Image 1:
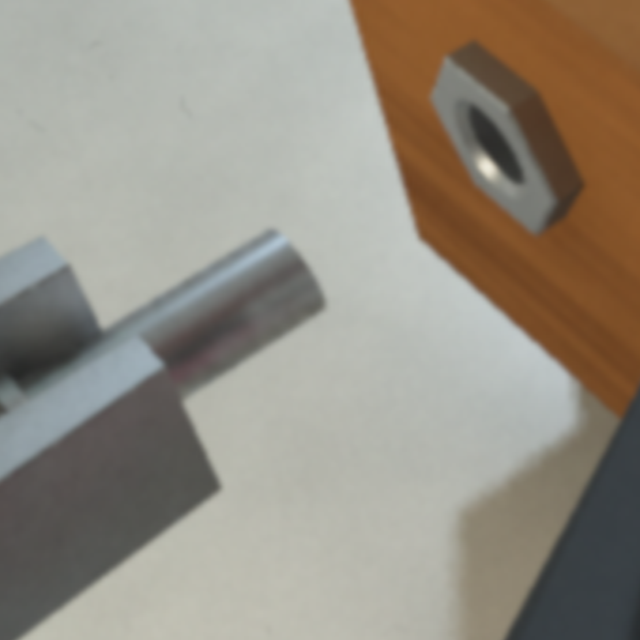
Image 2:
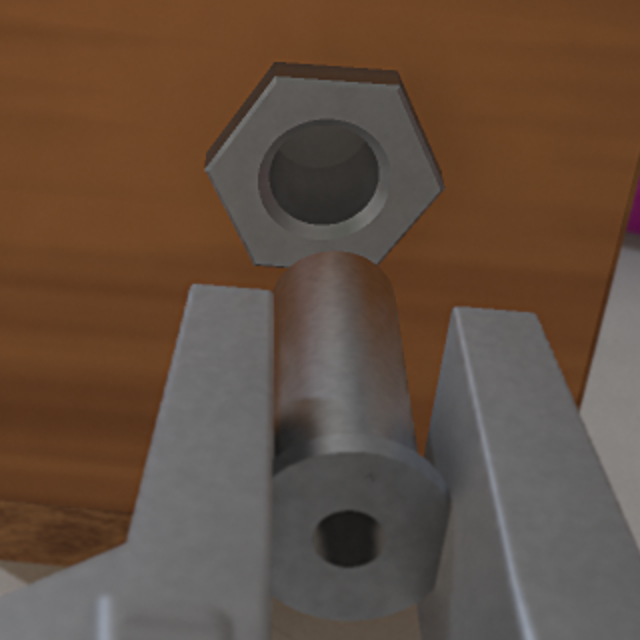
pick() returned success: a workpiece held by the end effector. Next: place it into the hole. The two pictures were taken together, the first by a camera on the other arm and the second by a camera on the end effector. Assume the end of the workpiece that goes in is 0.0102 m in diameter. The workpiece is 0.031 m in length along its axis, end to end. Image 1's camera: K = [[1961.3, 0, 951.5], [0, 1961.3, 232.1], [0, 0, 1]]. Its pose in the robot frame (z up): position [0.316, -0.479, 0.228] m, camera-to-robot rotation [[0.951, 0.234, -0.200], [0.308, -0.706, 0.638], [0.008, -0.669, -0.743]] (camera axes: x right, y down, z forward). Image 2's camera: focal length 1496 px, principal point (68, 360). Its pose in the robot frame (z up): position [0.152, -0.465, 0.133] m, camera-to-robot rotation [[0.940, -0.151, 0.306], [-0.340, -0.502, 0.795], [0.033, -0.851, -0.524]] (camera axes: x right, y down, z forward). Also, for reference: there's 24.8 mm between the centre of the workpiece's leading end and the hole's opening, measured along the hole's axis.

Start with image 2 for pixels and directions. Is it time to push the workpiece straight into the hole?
Yes. It's lined up and straight, so slide it straight in.
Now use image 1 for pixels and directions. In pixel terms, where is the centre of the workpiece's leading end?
(296, 269)
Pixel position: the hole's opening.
(489, 149)
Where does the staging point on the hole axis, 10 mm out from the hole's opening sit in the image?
(414, 196)
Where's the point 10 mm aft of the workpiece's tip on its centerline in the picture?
(212, 322)
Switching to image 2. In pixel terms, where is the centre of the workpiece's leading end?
(332, 306)
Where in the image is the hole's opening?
(324, 180)
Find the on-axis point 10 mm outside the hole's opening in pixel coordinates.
(327, 226)
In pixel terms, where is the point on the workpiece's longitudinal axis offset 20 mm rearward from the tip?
(342, 444)
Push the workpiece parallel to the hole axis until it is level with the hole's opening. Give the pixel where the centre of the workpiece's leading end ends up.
(324, 180)
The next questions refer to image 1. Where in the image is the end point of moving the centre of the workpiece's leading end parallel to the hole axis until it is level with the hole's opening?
(489, 149)
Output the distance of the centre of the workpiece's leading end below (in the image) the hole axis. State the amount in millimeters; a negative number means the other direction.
0.0
